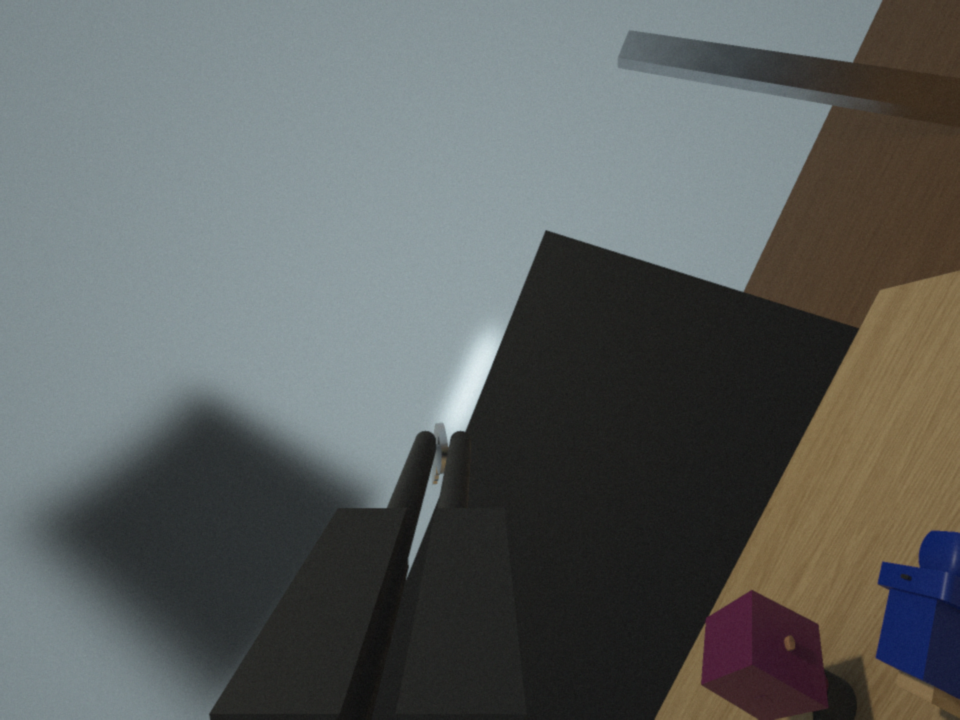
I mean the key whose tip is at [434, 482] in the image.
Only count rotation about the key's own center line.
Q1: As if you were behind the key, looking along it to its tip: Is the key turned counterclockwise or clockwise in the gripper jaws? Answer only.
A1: counterclockwise

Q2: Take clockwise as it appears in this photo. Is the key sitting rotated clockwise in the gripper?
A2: no

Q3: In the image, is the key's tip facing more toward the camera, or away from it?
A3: away

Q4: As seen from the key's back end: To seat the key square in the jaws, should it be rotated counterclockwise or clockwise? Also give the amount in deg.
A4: 12° clockwise
